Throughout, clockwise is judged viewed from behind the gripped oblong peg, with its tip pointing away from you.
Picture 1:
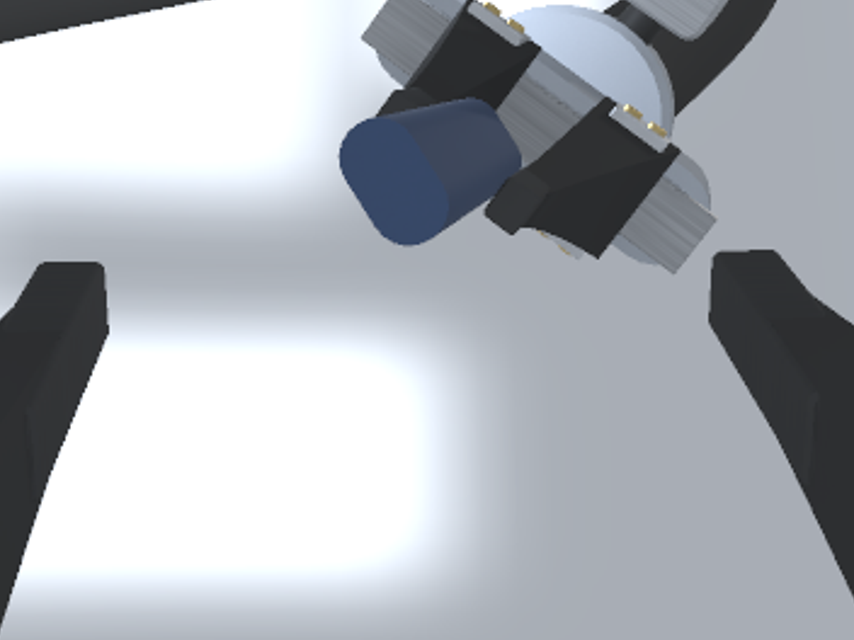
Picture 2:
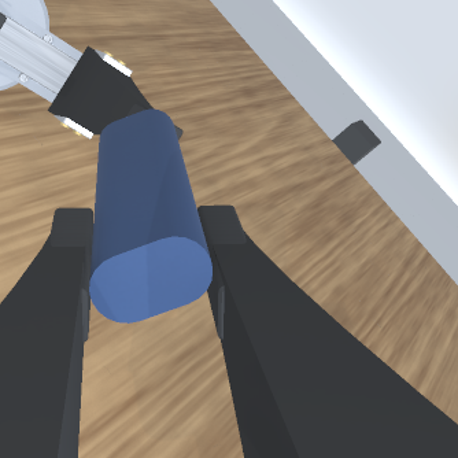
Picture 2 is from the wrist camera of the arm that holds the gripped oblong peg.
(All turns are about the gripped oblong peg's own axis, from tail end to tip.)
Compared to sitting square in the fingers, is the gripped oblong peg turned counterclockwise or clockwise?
Counterclockwise
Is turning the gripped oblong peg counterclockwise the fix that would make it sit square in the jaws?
No
